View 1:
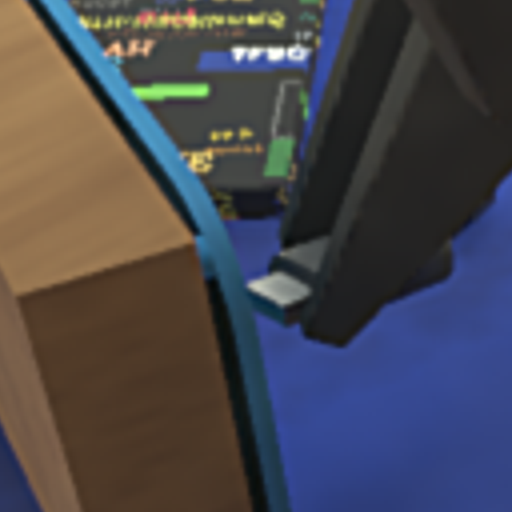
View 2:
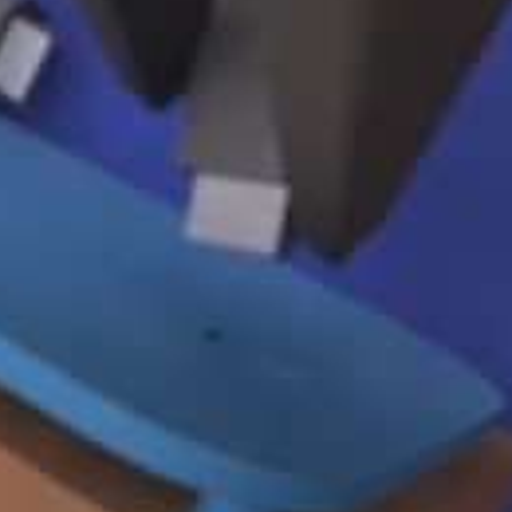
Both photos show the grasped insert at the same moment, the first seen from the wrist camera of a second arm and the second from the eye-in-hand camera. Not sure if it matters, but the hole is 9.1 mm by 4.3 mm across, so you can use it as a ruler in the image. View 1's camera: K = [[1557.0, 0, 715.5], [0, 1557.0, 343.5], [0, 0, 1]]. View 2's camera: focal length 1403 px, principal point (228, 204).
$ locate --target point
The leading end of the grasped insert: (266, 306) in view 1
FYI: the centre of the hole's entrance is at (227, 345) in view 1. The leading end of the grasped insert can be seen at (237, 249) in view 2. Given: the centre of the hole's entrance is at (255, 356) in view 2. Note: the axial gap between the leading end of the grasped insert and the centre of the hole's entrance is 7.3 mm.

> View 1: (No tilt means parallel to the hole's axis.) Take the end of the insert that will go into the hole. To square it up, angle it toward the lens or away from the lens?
Away from the lens
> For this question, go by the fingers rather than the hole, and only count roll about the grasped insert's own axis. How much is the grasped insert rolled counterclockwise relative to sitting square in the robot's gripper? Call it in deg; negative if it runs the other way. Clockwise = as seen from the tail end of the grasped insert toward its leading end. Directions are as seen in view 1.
-11
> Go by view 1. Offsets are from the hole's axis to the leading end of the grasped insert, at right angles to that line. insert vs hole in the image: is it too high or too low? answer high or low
high
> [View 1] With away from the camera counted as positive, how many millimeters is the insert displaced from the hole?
3.9 mm
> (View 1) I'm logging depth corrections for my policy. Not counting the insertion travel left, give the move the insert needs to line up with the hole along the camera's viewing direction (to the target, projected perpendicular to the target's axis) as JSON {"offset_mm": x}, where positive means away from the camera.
{"offset_mm": -3.9}
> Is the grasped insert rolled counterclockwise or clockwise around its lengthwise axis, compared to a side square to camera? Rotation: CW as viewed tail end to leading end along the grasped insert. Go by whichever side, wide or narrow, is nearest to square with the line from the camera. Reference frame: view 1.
counterclockwise
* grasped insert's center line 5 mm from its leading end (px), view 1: (296, 294)
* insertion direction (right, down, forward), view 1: [-0.83, 0.33, -0.46]
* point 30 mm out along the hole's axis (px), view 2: (407, 15)
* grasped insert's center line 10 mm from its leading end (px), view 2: (263, 130)
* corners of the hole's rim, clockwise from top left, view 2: (198, 333), (219, 329), (311, 380), (293, 385)
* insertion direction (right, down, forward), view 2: [-0.39, 0.91, 0.15]
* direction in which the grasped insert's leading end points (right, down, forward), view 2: [-0.21, 0.97, -0.07]
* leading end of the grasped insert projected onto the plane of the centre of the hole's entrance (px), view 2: (203, 328)
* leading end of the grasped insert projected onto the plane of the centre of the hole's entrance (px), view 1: (213, 323)
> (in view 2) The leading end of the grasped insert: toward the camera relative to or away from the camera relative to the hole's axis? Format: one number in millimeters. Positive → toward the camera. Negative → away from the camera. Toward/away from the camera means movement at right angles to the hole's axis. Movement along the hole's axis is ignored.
-1.5
